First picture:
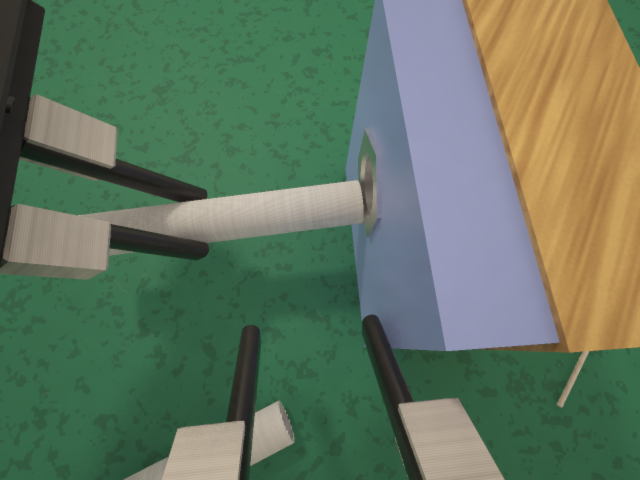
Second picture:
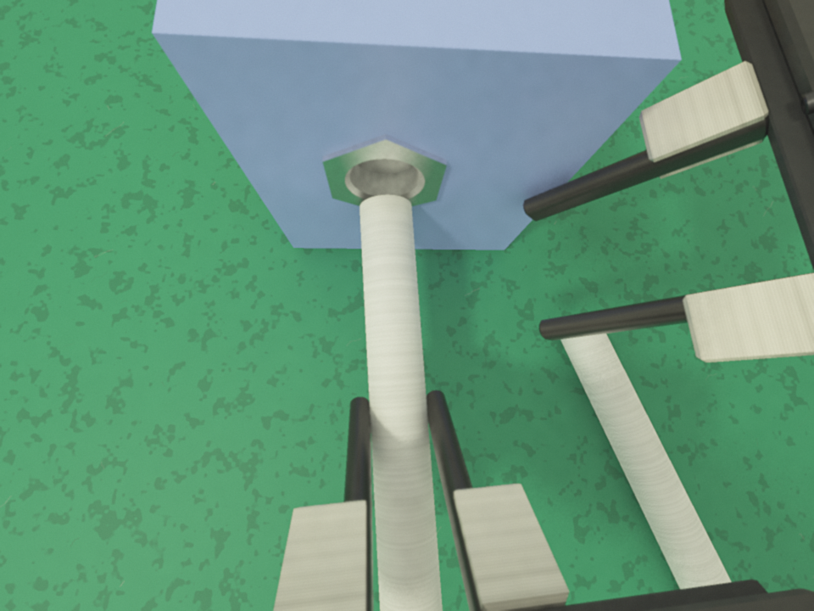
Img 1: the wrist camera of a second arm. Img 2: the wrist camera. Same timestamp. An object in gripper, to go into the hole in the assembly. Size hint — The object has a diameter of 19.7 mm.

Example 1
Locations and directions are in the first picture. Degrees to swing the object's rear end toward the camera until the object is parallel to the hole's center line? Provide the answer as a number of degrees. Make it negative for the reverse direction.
+1

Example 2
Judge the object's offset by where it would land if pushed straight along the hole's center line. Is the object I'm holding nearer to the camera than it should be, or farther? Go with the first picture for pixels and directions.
It's farther than it should be.

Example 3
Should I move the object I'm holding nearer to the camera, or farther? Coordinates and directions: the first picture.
I should move it nearer.
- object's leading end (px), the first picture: (359, 201)
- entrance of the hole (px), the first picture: (366, 185)
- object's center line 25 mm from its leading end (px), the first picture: (305, 208)
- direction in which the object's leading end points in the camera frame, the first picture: [0.99, -0.13, 0.02]
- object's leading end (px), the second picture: (385, 207)
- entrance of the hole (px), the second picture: (385, 183)
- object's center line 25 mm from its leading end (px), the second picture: (389, 270)
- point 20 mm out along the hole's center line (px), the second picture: (385, 238)
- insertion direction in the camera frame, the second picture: [-0.02, -0.98, 0.21]
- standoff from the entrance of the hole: 0.8 mm
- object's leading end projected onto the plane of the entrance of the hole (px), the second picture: (385, 205)
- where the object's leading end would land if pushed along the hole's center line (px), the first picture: (361, 201)

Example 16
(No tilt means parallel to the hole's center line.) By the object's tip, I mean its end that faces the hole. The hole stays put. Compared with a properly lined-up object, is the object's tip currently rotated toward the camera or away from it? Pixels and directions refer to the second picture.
The tip is rotated 2° toward the camera.

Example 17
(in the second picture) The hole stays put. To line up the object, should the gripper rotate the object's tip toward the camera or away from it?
Rotate the tip 2° away from the camera.
